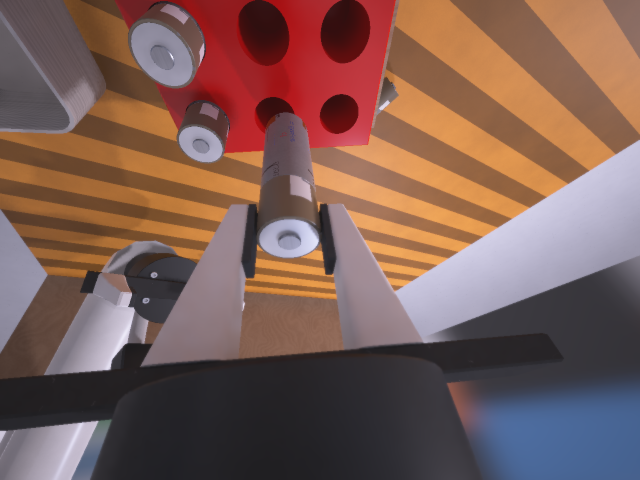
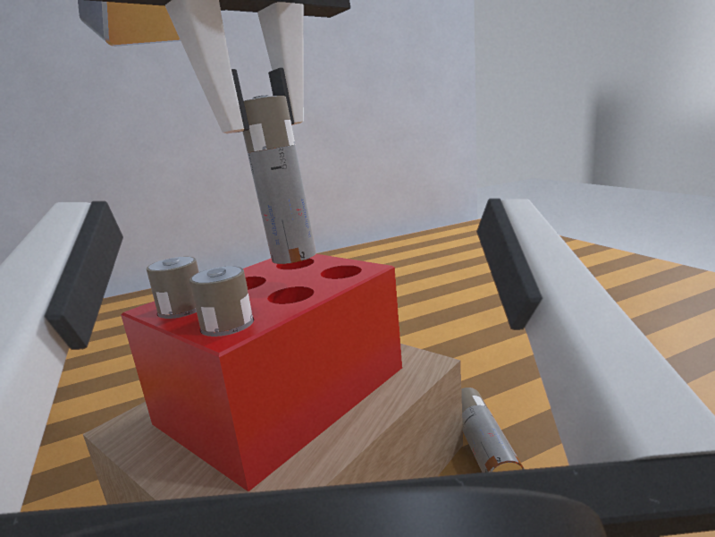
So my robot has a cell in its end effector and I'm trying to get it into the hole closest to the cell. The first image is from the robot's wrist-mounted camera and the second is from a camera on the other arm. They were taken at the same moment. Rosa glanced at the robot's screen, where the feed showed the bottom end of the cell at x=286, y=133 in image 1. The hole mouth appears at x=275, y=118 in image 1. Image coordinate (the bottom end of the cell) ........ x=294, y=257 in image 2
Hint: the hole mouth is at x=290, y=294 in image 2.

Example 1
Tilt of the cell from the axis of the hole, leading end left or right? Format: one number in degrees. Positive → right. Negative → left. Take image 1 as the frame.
1

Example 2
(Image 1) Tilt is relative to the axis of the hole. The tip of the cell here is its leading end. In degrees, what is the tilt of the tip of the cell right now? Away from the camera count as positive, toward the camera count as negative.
+4°

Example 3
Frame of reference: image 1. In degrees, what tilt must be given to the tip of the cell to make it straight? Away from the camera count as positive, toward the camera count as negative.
-4°

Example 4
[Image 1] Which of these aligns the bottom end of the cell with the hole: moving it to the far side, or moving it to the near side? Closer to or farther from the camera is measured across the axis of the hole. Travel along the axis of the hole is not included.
Far side

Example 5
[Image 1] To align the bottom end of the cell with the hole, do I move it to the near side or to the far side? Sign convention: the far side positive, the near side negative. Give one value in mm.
0.9
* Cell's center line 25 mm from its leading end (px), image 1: x=287, y=161
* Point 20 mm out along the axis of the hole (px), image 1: x=275, y=139
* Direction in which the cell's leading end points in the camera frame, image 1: [-0.10, -0.77, 0.64]
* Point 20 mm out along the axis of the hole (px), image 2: x=284, y=254
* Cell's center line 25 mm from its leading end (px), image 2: x=283, y=204
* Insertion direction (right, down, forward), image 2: [0.09, 0.94, 0.32]
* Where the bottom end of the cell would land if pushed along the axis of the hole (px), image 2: x=299, y=290
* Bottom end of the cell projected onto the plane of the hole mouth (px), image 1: x=285, y=117
